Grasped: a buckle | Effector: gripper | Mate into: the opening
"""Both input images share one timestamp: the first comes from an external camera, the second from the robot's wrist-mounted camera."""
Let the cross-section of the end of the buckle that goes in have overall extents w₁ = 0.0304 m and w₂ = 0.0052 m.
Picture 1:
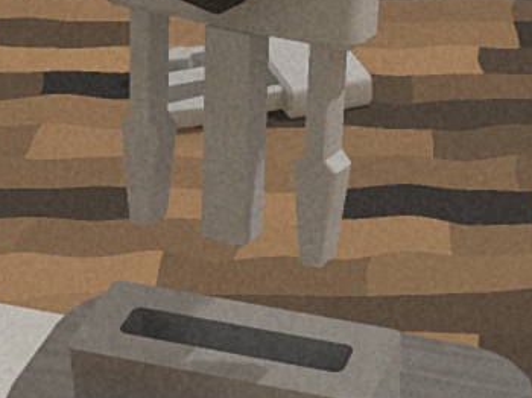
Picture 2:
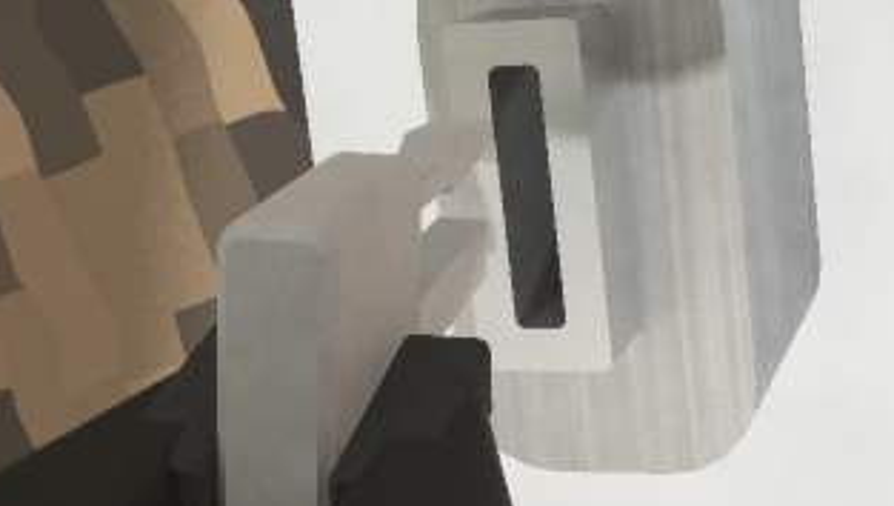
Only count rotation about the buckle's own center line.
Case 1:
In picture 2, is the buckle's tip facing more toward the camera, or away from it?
Away
